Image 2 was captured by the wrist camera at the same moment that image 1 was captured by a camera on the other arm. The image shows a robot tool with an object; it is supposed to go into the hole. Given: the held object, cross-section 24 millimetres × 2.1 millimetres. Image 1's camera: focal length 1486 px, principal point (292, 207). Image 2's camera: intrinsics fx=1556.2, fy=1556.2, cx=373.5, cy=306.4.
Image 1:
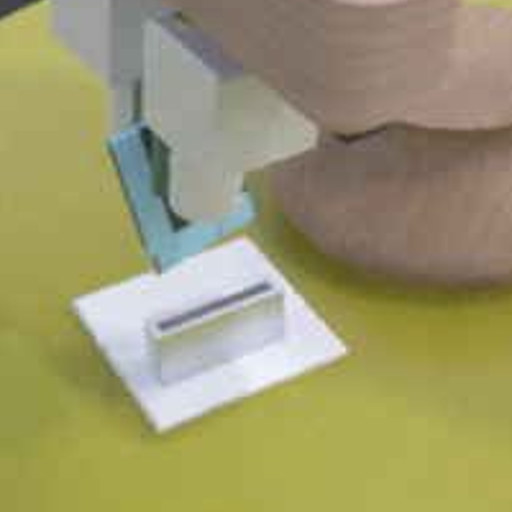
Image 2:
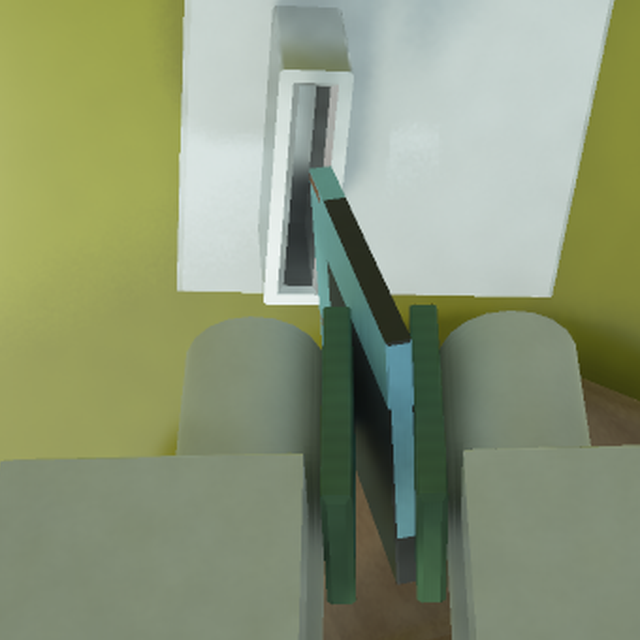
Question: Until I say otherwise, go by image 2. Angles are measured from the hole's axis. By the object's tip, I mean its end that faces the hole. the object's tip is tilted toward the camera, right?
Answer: no
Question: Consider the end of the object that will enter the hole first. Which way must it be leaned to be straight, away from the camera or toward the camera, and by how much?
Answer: Toward the camera, 7°
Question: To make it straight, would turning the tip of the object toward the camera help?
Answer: Yes
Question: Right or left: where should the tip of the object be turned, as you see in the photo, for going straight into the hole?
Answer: right
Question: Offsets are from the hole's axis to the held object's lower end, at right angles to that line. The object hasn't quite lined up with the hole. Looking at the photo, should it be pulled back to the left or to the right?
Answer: It should be pulled back to the left.
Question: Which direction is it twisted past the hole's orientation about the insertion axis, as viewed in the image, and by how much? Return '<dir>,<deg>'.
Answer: counterclockwise,7
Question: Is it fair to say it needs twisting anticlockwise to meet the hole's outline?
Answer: No
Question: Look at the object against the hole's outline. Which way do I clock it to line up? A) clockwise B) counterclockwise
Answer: A
